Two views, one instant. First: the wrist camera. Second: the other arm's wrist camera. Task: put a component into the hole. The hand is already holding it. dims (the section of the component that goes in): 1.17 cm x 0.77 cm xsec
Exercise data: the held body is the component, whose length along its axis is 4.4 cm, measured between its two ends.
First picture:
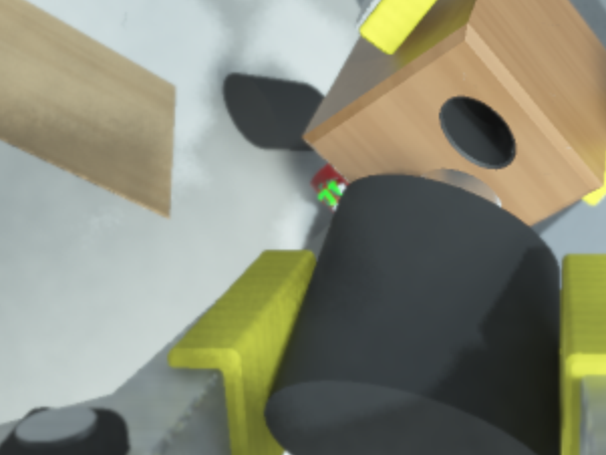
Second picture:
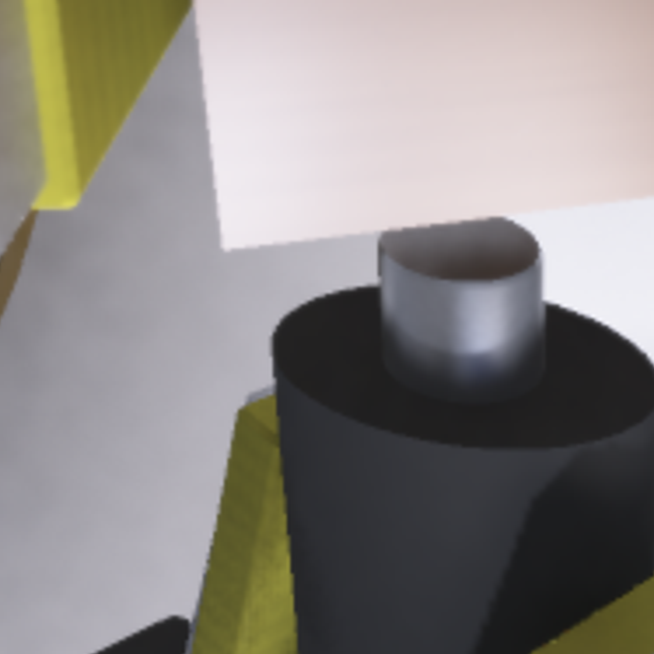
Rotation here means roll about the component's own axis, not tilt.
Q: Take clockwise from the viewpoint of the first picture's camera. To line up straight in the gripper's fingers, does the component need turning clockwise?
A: no
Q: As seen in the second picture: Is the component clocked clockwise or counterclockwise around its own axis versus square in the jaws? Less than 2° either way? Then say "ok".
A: counterclockwise
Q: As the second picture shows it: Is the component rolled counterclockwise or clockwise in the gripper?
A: counterclockwise
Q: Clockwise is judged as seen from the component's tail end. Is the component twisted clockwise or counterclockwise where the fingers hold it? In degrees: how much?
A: clockwise, 28°
